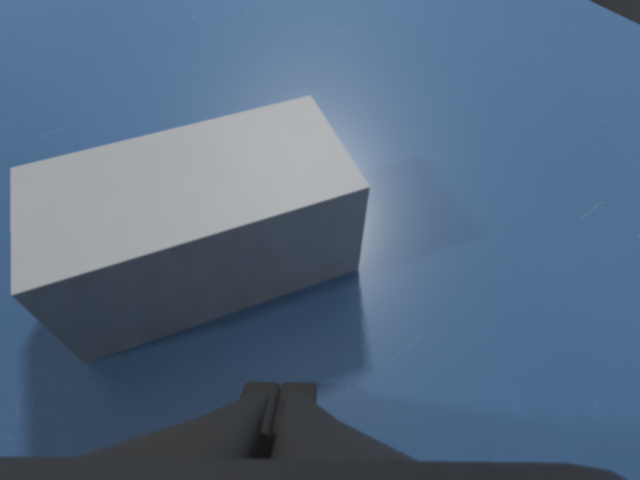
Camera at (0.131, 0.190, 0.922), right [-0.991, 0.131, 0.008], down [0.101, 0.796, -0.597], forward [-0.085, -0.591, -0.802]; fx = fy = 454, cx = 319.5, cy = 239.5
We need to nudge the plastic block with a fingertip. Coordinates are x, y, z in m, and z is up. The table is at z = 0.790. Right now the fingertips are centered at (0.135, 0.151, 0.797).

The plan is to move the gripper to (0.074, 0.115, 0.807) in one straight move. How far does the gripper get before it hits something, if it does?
All the way
